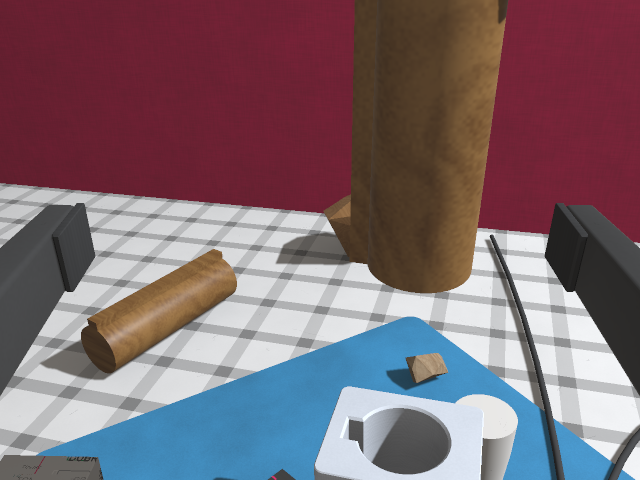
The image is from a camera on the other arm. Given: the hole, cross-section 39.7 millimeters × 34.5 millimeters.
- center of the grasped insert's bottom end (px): x=418, y=264
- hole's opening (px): x=402, y=437
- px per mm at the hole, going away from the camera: 1.9
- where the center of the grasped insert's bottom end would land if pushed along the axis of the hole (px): x=408, y=453
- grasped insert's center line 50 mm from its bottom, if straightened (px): x=427, y=105
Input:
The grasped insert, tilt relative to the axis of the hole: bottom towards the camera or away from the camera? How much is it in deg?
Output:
away, 3 deg
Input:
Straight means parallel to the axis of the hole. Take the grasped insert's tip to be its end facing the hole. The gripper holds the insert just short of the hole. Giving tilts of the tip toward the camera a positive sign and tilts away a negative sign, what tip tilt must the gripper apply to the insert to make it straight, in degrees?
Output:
+3°
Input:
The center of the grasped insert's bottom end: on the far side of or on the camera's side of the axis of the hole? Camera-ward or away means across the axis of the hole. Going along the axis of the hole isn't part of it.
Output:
camera's side
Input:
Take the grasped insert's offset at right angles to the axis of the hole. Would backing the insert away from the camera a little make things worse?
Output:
No
